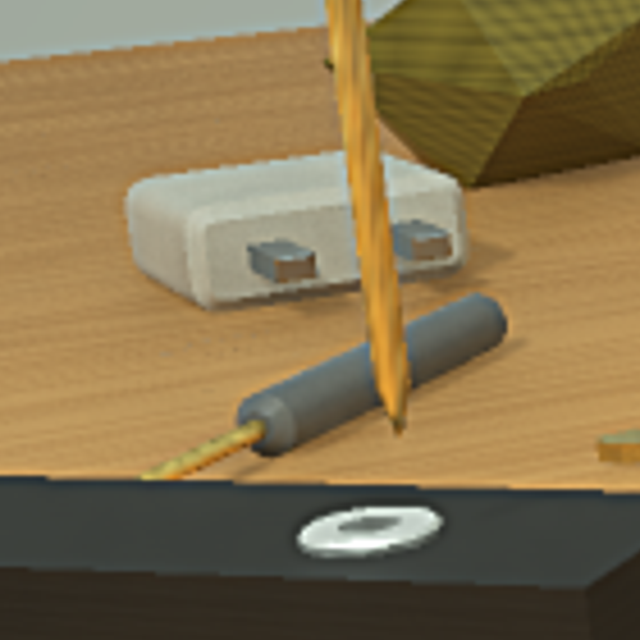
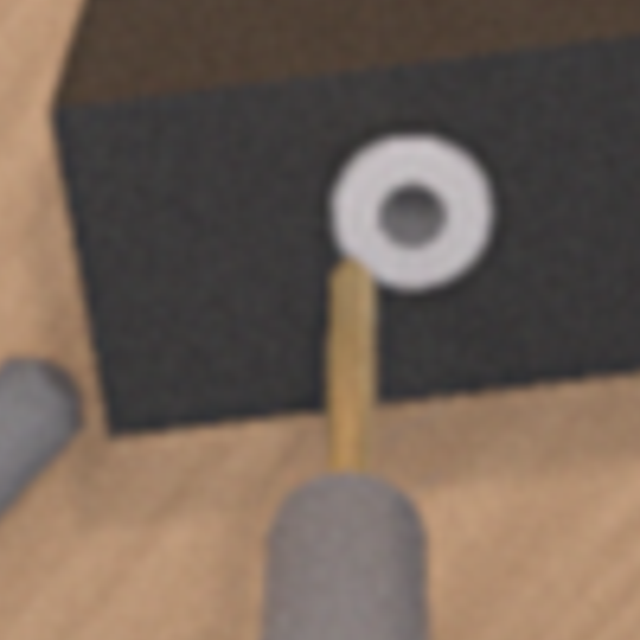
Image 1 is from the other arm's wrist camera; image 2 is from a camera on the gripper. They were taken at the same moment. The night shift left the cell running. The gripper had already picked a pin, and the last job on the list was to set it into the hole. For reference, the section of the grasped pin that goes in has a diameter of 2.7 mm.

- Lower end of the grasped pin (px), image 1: [399, 436]
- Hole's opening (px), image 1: [370, 524]
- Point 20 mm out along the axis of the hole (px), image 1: [335, 271]
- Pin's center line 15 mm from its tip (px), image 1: [374, 243]
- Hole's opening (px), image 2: [412, 216]
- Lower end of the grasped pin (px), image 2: [354, 257]
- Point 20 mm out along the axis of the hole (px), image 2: [416, 332]
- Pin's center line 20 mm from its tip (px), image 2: [351, 382]
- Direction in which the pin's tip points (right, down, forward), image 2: [-0.01, -0.36, 0.93]
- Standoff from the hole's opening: 7 mm
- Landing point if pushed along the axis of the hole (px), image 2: [355, 218]
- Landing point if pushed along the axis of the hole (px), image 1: [411, 527]
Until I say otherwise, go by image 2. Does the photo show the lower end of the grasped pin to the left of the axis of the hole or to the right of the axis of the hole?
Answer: Left
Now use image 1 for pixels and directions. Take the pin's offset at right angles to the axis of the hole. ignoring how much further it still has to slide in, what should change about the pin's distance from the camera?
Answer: make it farther
